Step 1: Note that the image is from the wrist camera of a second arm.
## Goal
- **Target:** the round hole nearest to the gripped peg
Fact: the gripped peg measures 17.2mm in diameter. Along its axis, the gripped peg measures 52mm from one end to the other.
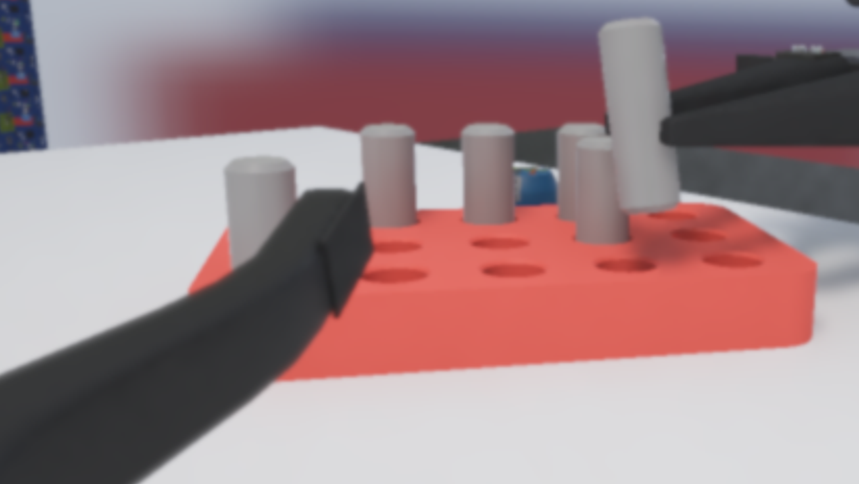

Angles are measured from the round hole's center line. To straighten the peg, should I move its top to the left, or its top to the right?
Top to the right

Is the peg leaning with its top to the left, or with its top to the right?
Top to the left

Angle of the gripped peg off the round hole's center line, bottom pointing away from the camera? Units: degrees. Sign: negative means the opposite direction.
-8

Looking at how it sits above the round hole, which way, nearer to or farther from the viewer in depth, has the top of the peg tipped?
Away from the viewer

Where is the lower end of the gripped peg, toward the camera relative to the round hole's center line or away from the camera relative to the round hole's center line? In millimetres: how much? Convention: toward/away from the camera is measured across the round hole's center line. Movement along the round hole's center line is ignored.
Hard to tell from this view: probably between 8 mm toward and 2 mm away. A closer look or another angle would help.

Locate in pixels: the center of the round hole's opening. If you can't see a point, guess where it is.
[626, 263]

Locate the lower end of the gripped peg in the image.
[651, 211]

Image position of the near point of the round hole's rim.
[625, 271]

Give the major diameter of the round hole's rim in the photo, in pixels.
61 px

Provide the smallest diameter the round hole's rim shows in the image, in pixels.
16 px

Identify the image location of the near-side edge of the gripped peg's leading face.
[651, 213]

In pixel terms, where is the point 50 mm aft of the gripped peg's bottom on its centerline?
[629, 27]

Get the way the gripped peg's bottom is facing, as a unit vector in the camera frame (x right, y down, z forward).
[0.12, 0.99, 0.12]

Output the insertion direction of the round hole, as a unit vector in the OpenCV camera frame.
[-0.03, 0.97, 0.25]

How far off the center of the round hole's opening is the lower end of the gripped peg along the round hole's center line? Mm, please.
17 mm

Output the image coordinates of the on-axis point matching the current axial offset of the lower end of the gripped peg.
[627, 206]

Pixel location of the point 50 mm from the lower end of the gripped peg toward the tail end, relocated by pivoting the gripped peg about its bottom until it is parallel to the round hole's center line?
[656, 25]

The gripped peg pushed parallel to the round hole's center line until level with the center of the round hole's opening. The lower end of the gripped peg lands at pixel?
[649, 270]
